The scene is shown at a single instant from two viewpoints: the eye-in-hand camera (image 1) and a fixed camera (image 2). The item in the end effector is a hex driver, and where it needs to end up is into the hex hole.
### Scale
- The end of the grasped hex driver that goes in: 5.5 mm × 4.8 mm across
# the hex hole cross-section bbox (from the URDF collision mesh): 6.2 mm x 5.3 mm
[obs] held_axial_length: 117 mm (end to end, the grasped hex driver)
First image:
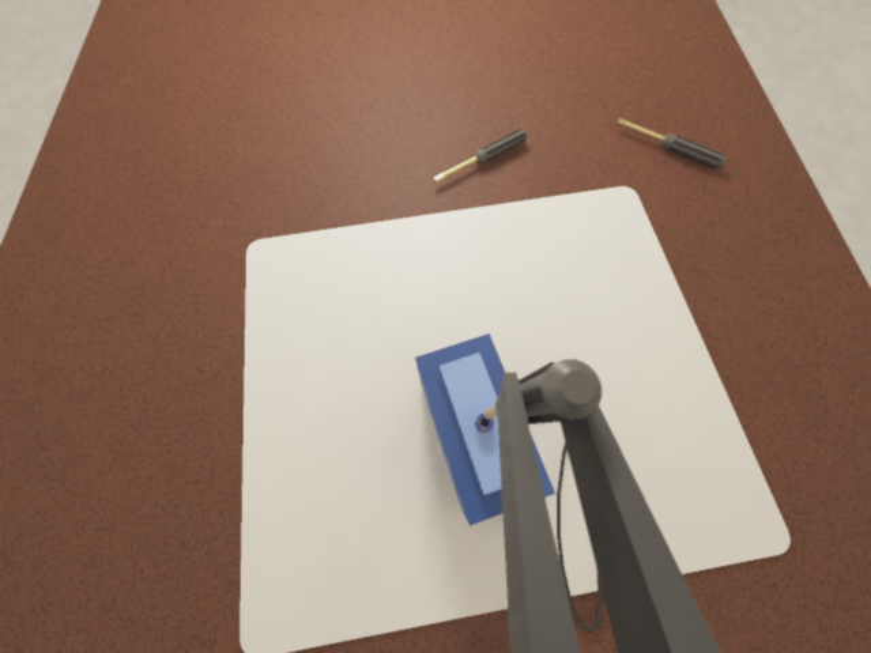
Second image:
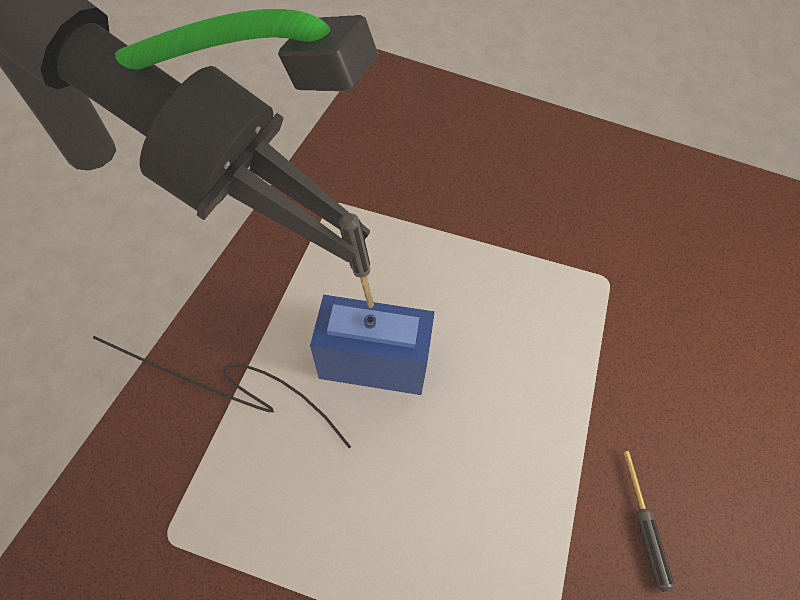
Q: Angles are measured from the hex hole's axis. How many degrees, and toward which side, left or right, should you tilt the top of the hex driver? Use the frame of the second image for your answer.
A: 6 degrees, right

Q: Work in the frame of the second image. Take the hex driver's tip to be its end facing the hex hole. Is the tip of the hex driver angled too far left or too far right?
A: Too far right

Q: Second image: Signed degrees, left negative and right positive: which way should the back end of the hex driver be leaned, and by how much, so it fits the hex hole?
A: +6°

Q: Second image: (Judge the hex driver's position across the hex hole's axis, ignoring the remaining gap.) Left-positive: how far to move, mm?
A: 1.1 mm

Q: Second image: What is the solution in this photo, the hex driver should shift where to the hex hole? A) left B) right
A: A
